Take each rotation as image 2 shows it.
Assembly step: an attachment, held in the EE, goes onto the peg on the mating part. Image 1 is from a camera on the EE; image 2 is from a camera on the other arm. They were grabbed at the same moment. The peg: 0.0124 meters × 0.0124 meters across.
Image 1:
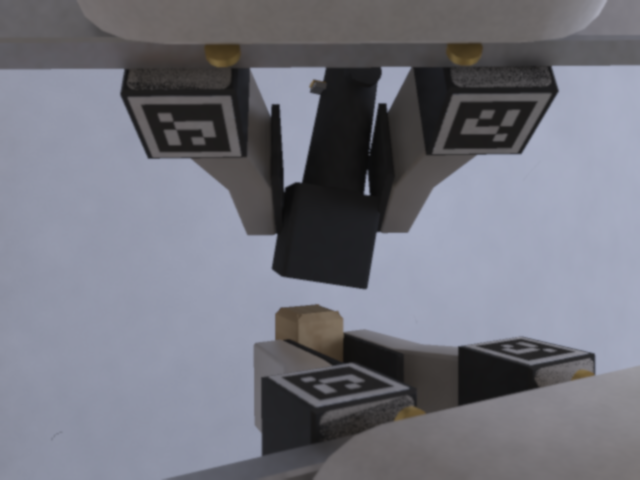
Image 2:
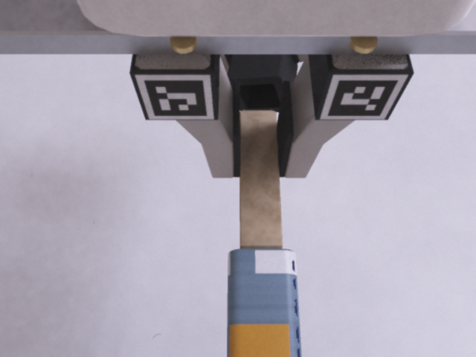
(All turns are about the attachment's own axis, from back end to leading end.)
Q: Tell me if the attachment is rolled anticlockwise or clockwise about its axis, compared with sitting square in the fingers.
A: clockwise
